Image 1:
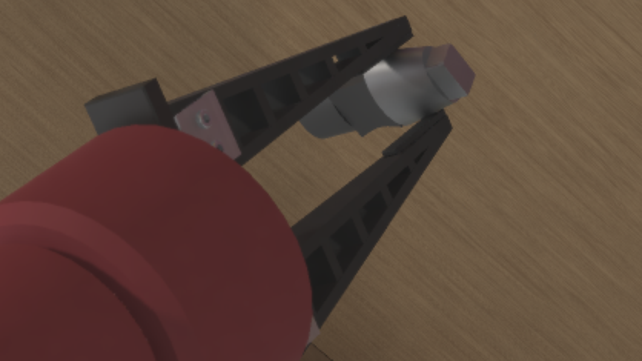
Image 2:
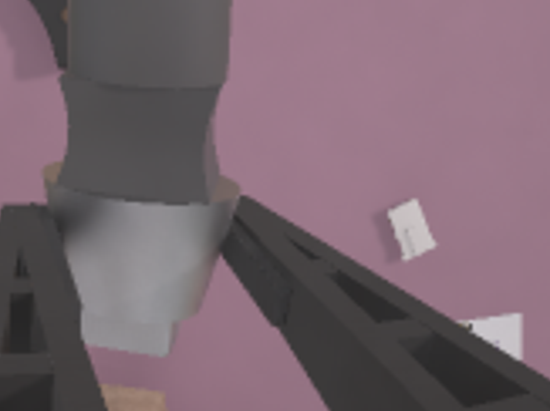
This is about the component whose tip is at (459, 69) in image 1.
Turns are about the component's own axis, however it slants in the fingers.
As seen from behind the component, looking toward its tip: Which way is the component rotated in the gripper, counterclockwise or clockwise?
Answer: clockwise
